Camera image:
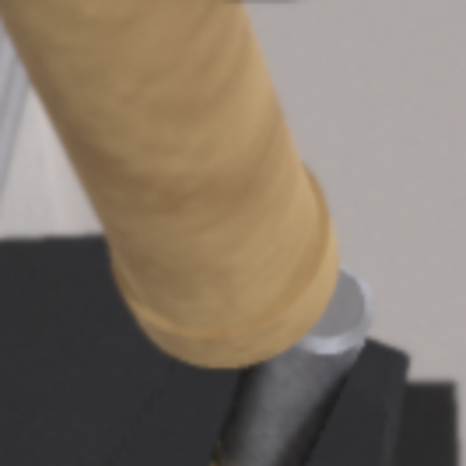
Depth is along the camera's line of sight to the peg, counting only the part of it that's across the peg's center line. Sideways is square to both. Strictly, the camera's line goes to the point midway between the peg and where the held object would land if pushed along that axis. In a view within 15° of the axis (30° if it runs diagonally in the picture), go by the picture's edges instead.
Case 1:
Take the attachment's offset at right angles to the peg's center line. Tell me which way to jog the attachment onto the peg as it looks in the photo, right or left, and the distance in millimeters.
Right, 10.0 millimeters
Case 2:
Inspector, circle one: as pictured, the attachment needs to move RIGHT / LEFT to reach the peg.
Right
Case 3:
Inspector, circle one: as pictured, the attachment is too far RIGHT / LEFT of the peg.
Left
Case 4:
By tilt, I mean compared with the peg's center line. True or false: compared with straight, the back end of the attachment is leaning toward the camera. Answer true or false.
true
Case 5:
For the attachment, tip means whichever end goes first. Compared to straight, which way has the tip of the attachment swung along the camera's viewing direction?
Away from the camera
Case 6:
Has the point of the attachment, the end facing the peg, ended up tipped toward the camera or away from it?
Away from it
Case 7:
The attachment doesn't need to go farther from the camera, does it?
Yes, it does.
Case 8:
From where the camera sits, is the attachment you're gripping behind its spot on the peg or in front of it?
In front
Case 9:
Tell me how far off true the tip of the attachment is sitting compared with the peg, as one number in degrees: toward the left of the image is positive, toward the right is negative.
-15.7°
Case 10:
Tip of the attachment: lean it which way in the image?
Left
